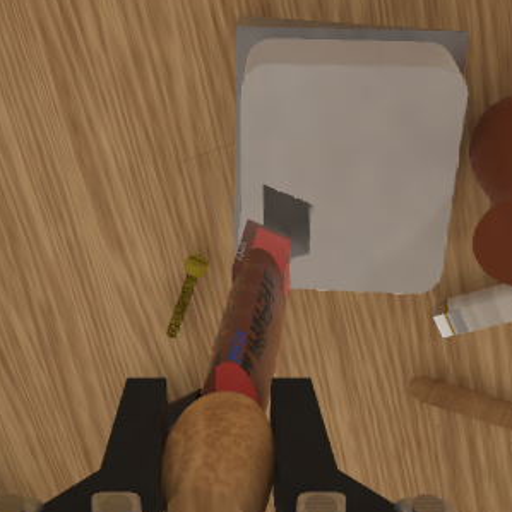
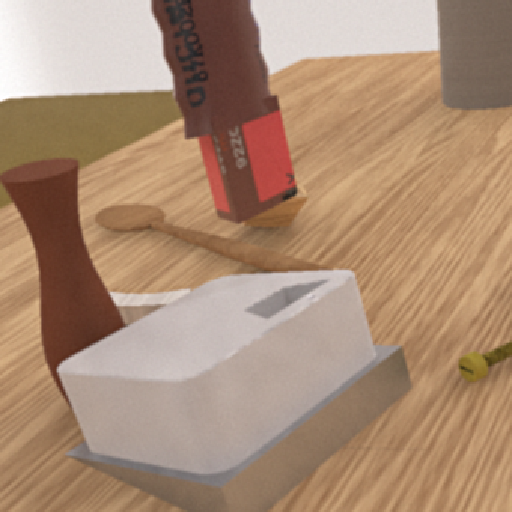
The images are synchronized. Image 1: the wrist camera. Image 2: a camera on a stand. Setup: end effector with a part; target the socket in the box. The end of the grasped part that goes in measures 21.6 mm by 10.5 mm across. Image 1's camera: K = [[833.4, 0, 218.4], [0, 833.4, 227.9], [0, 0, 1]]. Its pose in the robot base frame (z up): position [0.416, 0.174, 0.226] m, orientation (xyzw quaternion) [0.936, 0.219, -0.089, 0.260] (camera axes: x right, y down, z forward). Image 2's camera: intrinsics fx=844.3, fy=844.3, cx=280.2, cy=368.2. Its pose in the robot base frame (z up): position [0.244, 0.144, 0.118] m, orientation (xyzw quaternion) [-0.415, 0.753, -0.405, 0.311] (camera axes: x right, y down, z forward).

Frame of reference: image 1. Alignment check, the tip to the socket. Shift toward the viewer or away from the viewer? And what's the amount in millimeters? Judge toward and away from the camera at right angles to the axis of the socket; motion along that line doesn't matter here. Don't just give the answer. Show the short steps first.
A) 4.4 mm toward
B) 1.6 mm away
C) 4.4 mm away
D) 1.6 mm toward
Image 1: tip at [269, 258], socket at [285, 228]
Image 2: tip at [253, 209], socket at [281, 298]
Let g be the gap along the axis, d the offset away from image 1's camera, and s the offset to the right in image 1
s ≈ -3.8 mm
In image 1 it looks 7.4 mm out along the axis: 0.47 g + 0.89 d + 0.02 s = 7.4
In image 2 it looks 21.7 mm out along the axis: 0.96 g + 0.19 d + 0.2 s = 21.7
Solving: g = 24.3 mm, d = -4.4 mm
Answer: C
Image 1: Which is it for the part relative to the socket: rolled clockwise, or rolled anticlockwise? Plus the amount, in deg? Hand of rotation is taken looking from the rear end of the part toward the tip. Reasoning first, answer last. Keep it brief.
Across its tip, its midline runs from [248, 257] to [289, 260]
Matched to the socket, that would run from [248, 256] to [289, 260]
So it's rolled about 0°
Answer: 0°
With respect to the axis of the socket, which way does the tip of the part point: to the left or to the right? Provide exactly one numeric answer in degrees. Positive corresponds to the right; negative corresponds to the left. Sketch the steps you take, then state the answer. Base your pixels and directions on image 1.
Tip at [269, 258]
50 mm back along its center line: [237, 389]
If it were straight, that would be at [260, 391]
The difference has a component of 23.4 px to the left
At about 5.33 px/mm, that's 23.4 / 5.33 = 4.4 mm
Its rear end leans asin(4.4 / 50) = 5° that way, so its tip points to the right
Answer: 5
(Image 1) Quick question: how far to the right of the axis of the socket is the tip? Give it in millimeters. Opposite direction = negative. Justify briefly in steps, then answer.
Tip at [269, 258], socket at [285, 228]
Gap along the axis ≈ 24.2 mm
Pushed straight in, it lands at [272, 213]
Its miss has a component of 14.4 px to the left
Scale that way ≈ 3.76 px/mm
Offset = 14.4 / 3.76 = 3.8 mm
Answer: -3.8
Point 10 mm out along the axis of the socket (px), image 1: [285, 246]
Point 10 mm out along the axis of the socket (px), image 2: [270, 260]
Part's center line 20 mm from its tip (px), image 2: [232, 123]
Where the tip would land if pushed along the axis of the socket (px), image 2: [281, 304]
